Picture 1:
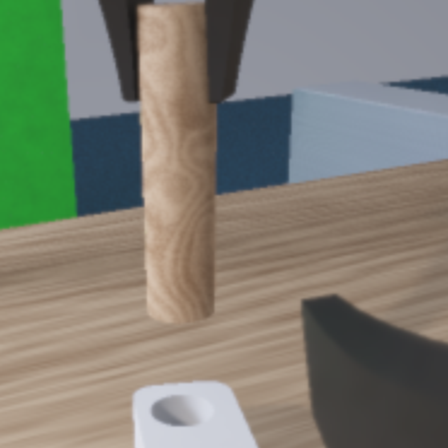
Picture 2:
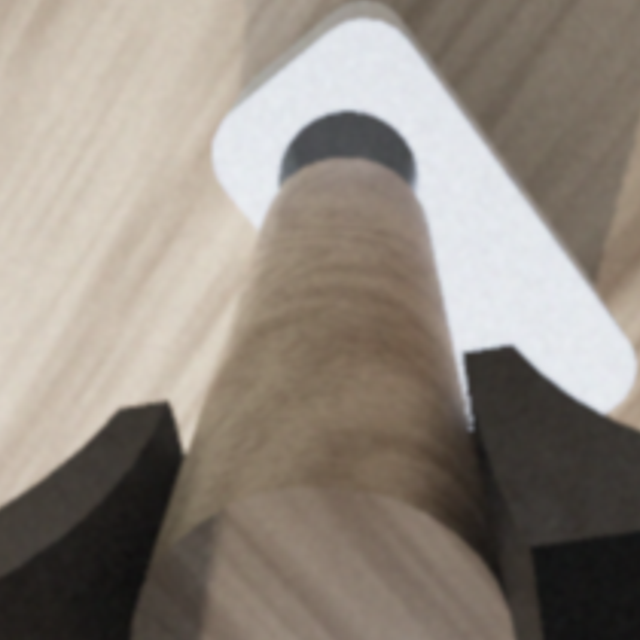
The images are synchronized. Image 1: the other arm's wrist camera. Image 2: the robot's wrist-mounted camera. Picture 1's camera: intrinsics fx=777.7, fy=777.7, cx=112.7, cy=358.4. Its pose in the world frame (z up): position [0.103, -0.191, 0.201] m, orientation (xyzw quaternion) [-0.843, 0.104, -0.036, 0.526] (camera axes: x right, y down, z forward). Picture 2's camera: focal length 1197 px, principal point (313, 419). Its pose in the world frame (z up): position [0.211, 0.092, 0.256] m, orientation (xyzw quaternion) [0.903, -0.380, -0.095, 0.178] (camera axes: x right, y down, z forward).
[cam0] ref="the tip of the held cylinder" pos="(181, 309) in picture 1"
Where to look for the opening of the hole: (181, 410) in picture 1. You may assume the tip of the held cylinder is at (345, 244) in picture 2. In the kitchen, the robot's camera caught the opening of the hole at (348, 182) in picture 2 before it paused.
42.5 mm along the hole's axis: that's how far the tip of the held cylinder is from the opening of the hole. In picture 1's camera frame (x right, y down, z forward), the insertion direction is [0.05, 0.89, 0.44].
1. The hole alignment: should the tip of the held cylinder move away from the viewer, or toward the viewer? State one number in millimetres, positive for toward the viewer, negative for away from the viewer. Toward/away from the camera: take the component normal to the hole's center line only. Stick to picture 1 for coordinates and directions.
0.1

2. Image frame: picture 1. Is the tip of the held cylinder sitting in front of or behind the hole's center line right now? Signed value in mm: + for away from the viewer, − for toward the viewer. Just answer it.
0.1

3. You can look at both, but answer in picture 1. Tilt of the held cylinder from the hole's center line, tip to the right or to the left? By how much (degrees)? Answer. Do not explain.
0 degrees
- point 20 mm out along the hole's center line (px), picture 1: (181, 364)
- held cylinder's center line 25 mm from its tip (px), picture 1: (180, 244)
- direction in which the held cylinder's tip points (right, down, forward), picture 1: [0.05, 0.89, 0.44]
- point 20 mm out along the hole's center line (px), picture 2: (346, 208)
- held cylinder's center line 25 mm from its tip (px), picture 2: (342, 296)
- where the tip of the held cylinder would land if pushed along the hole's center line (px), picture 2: (348, 181)
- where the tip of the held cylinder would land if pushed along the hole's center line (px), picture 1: (182, 410)
